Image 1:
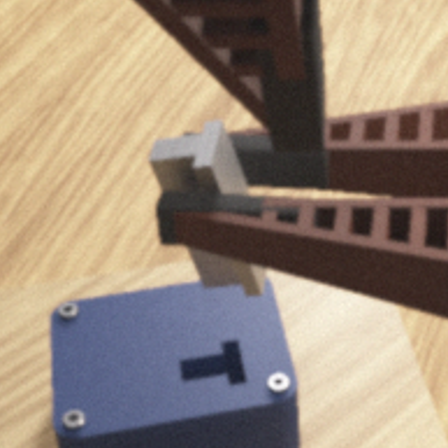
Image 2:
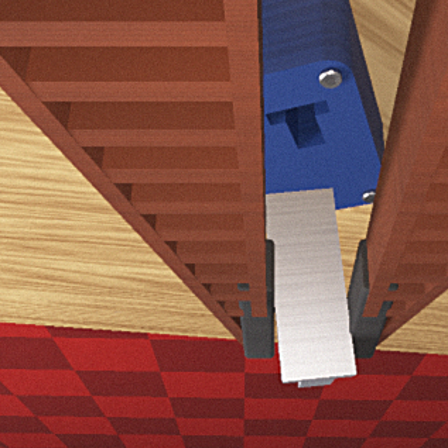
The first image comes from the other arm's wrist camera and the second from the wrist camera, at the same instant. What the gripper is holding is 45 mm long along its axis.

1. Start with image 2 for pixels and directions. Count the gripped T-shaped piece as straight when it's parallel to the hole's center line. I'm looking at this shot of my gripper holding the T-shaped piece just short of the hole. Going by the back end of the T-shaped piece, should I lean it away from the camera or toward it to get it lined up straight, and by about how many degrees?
Toward the camera, 12°
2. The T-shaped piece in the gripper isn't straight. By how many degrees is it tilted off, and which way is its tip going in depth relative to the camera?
12°, tip toward the camera
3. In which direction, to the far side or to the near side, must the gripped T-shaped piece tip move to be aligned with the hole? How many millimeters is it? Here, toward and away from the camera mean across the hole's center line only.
8.6 mm to the far side
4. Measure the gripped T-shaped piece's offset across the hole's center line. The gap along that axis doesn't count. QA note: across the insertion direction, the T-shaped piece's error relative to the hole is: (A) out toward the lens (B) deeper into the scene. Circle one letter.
A
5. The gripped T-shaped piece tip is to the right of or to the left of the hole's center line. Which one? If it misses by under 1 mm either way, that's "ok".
Left
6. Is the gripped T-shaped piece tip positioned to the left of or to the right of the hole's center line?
Left
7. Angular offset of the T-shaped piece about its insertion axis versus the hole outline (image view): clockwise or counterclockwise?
clockwise
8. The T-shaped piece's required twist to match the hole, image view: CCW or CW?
CCW
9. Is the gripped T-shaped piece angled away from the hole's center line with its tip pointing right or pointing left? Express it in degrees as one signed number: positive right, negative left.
-5
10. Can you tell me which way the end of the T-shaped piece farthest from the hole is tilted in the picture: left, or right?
Right
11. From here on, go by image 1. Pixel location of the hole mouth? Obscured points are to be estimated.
[211, 365]
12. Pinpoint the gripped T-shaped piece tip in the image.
[236, 274]
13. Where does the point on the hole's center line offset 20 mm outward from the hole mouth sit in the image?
[206, 311]
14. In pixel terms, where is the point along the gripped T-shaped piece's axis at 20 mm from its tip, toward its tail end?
[214, 220]
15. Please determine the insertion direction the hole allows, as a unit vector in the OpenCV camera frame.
[0.00, 0.83, 0.55]
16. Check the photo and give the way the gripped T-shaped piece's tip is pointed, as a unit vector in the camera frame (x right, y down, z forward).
[0.22, 0.76, 0.61]
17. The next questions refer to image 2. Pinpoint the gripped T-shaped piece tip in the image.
[296, 204]
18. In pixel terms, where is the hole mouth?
[303, 127]
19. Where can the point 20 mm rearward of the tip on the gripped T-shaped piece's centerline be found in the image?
[305, 281]
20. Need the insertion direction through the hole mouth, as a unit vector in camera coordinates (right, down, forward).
[0.00, -0.92, 0.38]
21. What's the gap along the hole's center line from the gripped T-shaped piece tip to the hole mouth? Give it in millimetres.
31.3 mm
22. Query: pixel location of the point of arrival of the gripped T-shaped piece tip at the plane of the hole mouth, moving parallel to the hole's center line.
[295, 106]
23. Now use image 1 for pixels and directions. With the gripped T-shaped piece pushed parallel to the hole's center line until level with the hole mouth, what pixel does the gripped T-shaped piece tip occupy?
[243, 360]
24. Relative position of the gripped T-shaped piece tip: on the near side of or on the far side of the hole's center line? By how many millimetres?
0.6 mm to the far side
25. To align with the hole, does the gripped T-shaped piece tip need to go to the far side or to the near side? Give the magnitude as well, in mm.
0.6 mm to the near side
